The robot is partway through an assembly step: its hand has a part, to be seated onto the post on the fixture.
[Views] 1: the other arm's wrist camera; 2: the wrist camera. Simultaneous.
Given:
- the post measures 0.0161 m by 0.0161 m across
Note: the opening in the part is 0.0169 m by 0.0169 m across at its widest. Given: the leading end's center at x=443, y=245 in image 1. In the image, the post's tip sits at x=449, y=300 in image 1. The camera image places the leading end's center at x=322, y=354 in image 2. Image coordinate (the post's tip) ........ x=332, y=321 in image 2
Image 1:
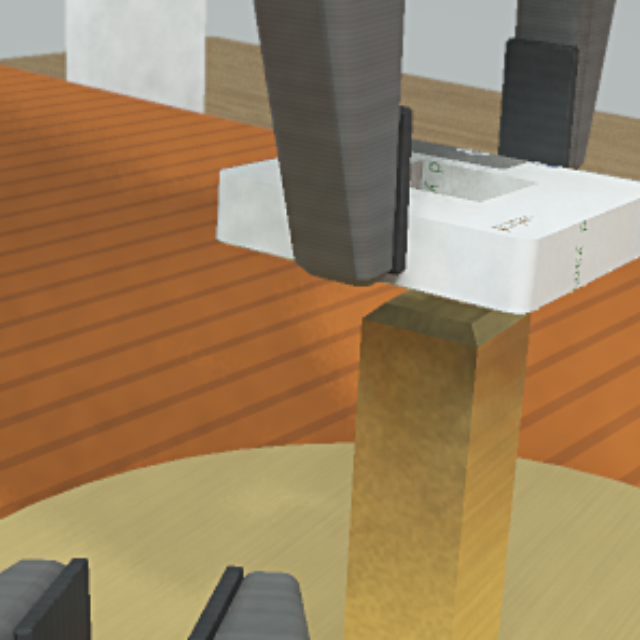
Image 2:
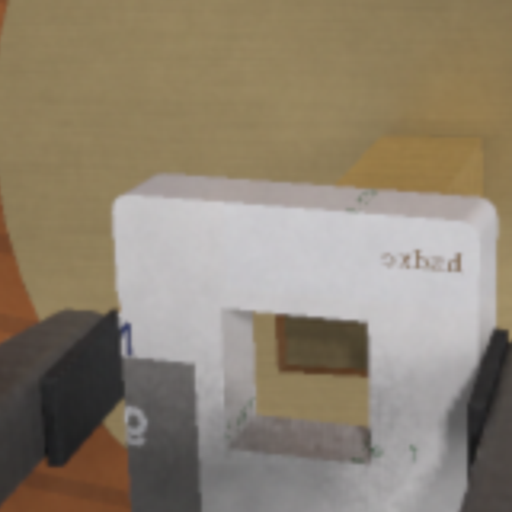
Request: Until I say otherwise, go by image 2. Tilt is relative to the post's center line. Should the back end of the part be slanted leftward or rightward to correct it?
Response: It should be slanted rightward.
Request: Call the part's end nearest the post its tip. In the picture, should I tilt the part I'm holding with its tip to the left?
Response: Yes
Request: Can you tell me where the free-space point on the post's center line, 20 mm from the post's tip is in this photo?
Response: x=277, y=396
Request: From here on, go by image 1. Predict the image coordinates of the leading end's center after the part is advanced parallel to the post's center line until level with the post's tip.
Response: x=439, y=300
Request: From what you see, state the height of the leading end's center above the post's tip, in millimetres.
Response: 7.3 mm
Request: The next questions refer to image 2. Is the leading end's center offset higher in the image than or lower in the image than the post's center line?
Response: Lower
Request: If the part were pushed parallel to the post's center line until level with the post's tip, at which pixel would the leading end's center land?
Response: x=340, y=329
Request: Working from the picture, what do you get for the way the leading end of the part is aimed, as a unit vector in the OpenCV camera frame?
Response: [0.19, -0.22, 0.96]
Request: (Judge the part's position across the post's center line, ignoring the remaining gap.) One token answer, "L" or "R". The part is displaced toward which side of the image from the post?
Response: R
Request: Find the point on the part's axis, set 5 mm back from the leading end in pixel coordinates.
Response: x=307, y=373
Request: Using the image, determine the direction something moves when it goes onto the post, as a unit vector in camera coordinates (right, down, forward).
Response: [0.14, -0.22, 0.96]
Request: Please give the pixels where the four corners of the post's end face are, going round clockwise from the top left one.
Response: x=282, y=271, x=379, y=276, x=383, y=370, x=287, y=364
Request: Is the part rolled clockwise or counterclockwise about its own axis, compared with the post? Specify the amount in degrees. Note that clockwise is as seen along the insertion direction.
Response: Clockwise, 1°
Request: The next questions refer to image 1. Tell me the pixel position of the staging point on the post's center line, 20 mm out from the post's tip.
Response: x=462, y=145
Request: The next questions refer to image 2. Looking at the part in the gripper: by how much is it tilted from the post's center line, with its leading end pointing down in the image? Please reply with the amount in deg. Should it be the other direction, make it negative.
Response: 0
